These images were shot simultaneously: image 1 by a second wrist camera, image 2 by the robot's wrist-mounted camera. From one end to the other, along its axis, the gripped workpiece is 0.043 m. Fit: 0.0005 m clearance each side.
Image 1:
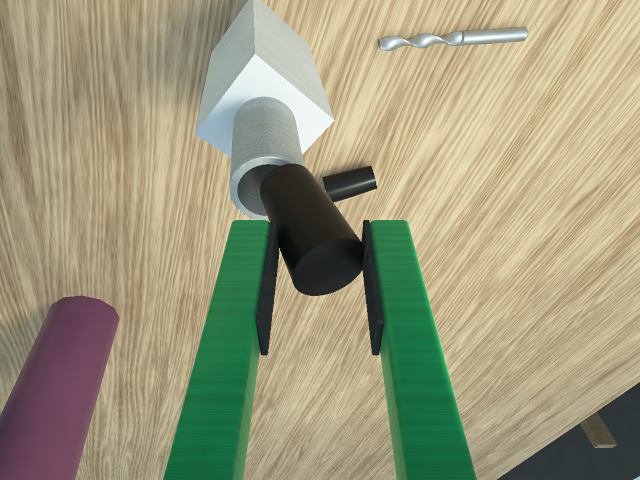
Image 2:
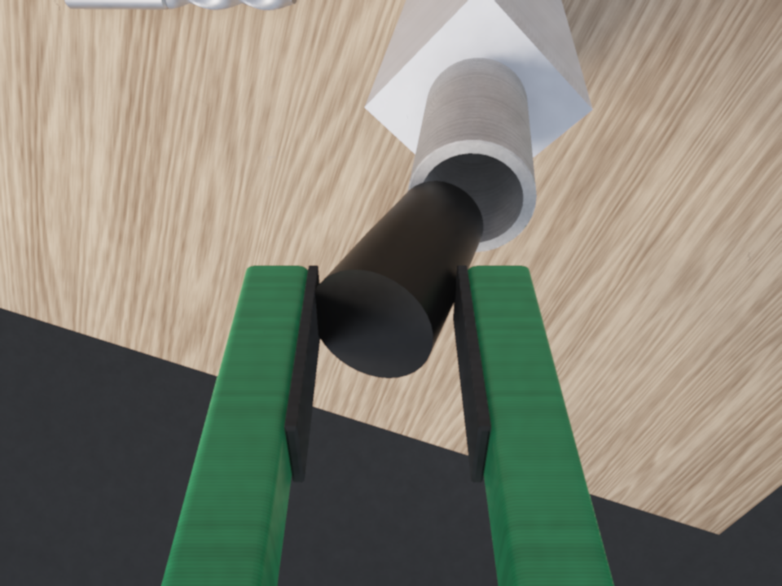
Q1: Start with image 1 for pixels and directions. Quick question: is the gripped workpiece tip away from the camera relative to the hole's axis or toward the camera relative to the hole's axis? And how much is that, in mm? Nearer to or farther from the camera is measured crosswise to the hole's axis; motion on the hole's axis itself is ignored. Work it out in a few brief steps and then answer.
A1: Image 1: tip at (287, 187), hole at (269, 191)
Image 2: tip at (440, 222), hole at (471, 200)
Let g be the gap along the axis, d the offset away from image 1's camera, and s the offset to the right in image 1
s ≈ 6.8 mm
In image 1 it looks -1.1 mm out along the axis: 0.57 g + 0.82 d - 0.03 s = -1.1
In image 2 it looks 5.3 mm out along the axis: 0.5 g - 0.87 d - 0.02 s = 5.3
Solving: g = 4.1 mm, d = -3.9 mm
Answer: 3.9 mm toward
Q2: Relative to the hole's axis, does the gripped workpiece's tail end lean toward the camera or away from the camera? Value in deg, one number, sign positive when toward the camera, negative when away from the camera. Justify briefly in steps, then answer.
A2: Tip at (287, 187)
30 mm back along its center line: (315, 240)
If it were straight, that would be at (293, 240)
The difference has a component of 3.8 px away from the camera
At about 2.32 px/mm, that's 3.8 / 2.32 = 1.6 mm
Its tail end leans asin(1.6 / 30) = 3° that way, so its tip points toward the camera
Answer: -3
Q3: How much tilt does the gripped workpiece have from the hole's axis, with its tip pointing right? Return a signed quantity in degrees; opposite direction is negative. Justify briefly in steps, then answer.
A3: Tip at (287, 187)
30 mm back along its center line: (315, 240)
If it were straight, that would be at (293, 240)
The difference has a component of 22.5 px right
At about 3.11 px/mm, that's 22.5 / 3.11 = 7.2 mm
Its tail end leans asin(7.2 / 30) = 14° that way, so its tip points left
Answer: -14
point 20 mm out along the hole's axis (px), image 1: (271, 224)
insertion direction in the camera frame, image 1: [-0.13, -0.66, 0.74]
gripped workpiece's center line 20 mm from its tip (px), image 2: (411, 264)
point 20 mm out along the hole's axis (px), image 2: (468, 248)
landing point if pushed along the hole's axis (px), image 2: (441, 213)
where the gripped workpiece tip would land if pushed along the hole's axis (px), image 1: (286, 181)
